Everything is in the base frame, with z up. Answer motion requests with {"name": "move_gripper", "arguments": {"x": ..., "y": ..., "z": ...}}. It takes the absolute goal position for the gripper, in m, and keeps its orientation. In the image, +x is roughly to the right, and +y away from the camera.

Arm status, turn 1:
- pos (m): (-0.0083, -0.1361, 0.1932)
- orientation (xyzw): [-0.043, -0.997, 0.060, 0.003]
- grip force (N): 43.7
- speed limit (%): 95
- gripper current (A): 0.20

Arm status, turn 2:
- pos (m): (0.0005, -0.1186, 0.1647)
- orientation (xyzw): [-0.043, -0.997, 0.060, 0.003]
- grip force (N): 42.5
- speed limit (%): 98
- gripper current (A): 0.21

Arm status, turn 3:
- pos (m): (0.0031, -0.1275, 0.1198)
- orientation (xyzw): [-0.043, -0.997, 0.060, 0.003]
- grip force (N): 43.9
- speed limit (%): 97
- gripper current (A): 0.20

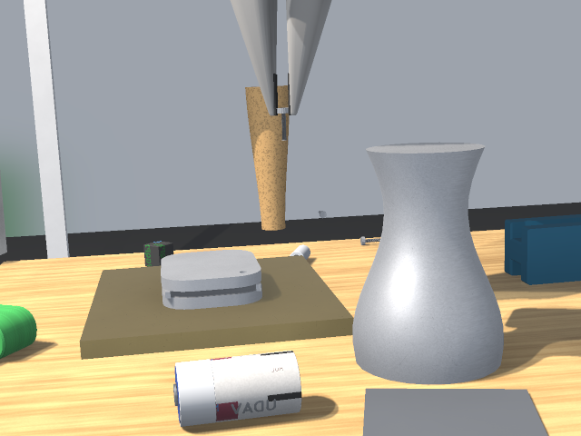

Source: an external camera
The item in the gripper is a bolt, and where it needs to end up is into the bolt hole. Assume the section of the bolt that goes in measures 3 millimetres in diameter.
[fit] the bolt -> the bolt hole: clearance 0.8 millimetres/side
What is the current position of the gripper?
(0.0031, -0.1275, 0.1198)
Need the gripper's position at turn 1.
(-0.0083, -0.1361, 0.1932)
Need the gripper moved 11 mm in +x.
{"name": "move_gripper", "arguments": {"x": 0.0141, "y": -0.1275, "z": 0.1198}}
